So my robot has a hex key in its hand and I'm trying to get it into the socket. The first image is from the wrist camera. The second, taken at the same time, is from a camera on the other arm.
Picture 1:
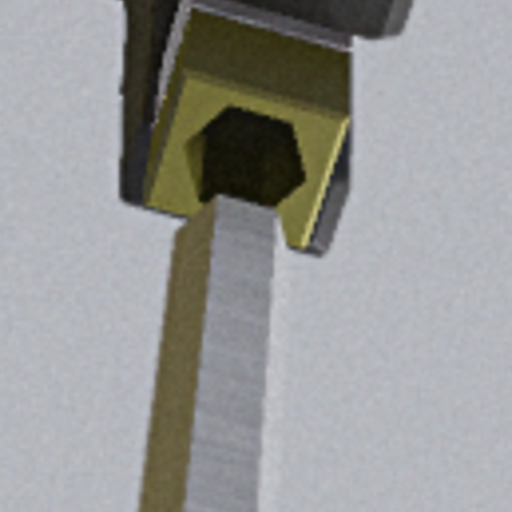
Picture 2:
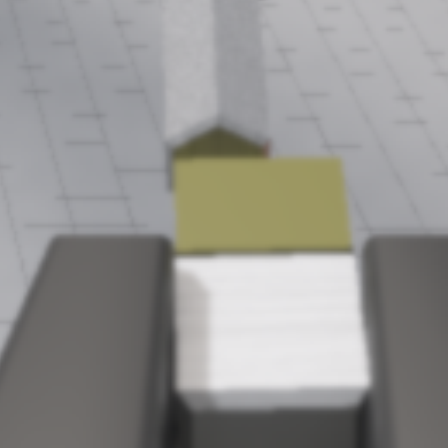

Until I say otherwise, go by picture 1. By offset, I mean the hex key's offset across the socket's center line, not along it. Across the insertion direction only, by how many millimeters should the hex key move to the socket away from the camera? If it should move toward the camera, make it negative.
-2.3 mm

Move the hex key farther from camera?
No

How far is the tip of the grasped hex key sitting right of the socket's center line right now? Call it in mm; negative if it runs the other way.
-0.3
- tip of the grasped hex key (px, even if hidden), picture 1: (233, 244)
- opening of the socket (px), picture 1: (244, 162)
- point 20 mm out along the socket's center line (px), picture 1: (232, 312)
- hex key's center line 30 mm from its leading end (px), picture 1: (209, 501)
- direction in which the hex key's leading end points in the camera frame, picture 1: [0.03, -0.55, 0.83]
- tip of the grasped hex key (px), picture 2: (218, 168)
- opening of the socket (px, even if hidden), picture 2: (257, 232)
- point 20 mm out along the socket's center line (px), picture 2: (247, 70)
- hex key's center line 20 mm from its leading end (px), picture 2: (211, 19)
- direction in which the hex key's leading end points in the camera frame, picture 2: [0.04, 0.55, -0.83]
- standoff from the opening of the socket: 7.2 mm
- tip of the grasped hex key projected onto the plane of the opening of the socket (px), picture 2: (220, 230)
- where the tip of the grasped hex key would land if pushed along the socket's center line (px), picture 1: (237, 193)
